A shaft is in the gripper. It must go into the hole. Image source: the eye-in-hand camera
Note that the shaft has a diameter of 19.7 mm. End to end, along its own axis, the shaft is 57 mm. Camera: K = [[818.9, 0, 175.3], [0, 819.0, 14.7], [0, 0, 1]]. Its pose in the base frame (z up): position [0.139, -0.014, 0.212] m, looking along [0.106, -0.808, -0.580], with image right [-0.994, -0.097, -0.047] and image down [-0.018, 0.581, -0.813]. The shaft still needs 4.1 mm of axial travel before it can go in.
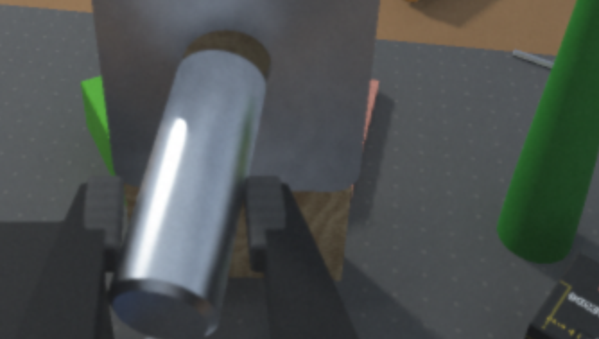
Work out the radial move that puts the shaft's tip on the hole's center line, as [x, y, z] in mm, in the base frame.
[-0.8, 0.0, 0.0]
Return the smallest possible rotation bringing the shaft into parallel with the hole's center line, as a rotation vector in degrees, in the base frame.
[7, 0, 9]
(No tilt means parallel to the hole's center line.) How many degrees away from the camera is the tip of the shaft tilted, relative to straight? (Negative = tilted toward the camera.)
-7.2°
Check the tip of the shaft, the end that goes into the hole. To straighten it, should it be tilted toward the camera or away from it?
Away from it
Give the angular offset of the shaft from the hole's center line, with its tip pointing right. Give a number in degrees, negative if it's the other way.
8.9
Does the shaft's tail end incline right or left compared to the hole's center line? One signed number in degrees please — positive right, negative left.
-8.9
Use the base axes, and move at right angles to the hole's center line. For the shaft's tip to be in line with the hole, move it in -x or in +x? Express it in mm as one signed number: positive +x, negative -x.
-0.8
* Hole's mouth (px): [226, 65]
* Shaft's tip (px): [222, 77]
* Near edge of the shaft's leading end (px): [222, 50]
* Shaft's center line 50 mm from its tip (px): [169, 282]
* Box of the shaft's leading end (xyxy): [185, 50, 259, 103]
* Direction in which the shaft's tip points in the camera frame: [0.23, -0.66, 0.71]
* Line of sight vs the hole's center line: 39.1°
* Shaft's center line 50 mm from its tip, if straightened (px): [213, 267]
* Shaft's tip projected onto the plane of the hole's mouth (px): [222, 65]
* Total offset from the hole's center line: 0.8 mm
